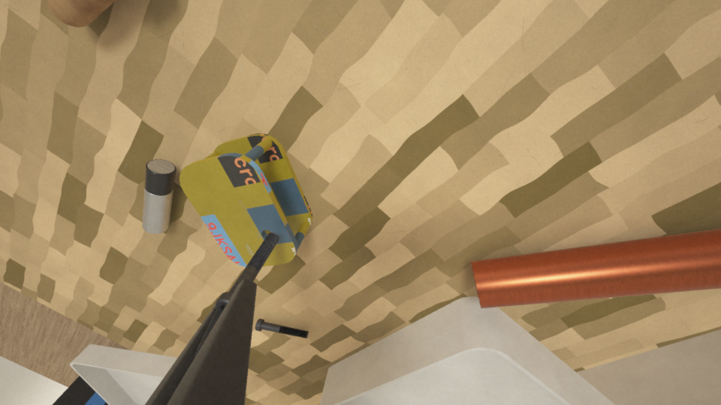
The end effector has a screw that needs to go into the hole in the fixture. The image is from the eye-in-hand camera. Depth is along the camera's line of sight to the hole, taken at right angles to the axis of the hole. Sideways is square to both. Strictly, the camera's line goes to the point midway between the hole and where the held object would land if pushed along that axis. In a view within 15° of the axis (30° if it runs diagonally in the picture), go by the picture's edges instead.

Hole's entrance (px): (267, 235)
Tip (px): (273, 236)
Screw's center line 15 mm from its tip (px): (260, 257)
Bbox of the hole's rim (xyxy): [261, 230, 273, 240]
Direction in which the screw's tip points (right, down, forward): [0.15, -0.52, 0.84]
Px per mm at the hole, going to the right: 2.0
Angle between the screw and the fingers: 9°
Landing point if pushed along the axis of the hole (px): (277, 230)
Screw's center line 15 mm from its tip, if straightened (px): (259, 258)
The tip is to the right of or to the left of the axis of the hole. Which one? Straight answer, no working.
Right
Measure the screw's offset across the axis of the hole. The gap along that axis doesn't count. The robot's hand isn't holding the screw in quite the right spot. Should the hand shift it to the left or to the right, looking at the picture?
It should shift it to the left.
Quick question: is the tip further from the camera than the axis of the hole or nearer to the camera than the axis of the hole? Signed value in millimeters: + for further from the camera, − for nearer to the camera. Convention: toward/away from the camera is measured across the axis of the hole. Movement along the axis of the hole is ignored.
-6
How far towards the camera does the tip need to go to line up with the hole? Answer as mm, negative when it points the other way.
-6
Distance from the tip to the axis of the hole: 7 mm
